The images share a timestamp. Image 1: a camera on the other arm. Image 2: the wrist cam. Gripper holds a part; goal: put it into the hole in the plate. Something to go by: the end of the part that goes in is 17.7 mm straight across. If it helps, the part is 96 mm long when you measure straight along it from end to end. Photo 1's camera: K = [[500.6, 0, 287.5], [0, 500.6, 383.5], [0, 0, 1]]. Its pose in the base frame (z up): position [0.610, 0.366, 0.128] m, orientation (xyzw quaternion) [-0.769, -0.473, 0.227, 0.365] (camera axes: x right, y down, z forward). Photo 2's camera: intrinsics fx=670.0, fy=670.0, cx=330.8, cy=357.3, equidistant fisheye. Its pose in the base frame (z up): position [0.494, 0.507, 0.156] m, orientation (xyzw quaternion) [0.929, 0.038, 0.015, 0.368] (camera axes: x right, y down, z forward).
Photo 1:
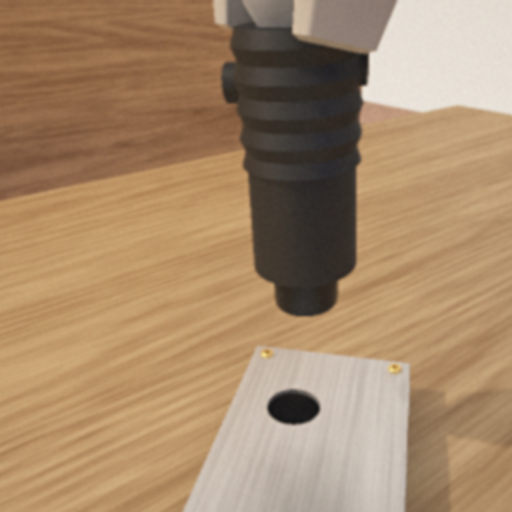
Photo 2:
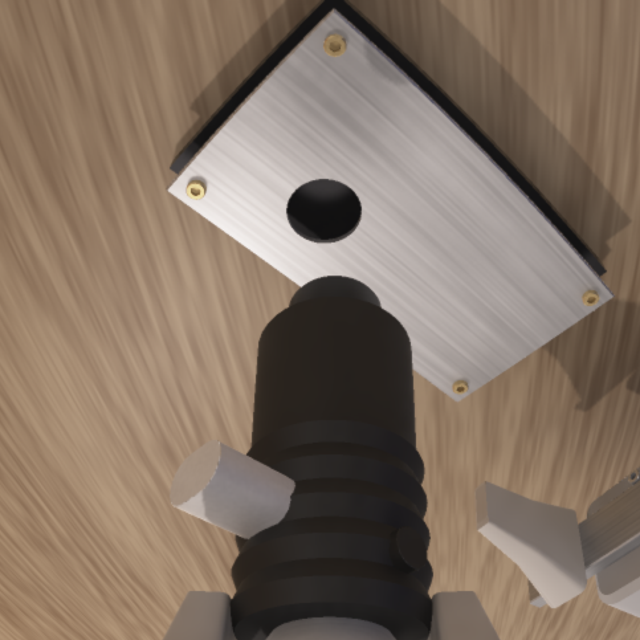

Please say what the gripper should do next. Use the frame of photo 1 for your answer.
Swing the part's tail end 2.8° to the right, pivoting on its tip. Shift the part 3.5 mm to the left and 0.7 mm away from the viewer. Then guide it straight in.
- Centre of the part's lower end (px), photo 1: x=306, y=300
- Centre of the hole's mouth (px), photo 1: x=293, y=406
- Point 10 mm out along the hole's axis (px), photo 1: x=293, y=383
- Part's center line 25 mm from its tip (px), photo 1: x=303, y=213
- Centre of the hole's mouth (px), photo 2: x=324, y=212
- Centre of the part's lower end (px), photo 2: x=335, y=309
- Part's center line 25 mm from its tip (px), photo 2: x=334, y=411
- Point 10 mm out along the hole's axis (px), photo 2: x=323, y=234
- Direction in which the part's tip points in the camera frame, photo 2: [0.01, -0.72, 0.69]
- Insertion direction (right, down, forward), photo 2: [0.00, -0.69, 0.73]
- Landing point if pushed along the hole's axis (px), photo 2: x=334, y=203
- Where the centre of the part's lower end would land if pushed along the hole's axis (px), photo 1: x=304, y=407
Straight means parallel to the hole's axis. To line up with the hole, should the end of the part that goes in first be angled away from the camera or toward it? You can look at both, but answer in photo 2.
away
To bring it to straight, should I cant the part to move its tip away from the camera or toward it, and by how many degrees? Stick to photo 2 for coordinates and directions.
Tip away from the camera, 3.0°
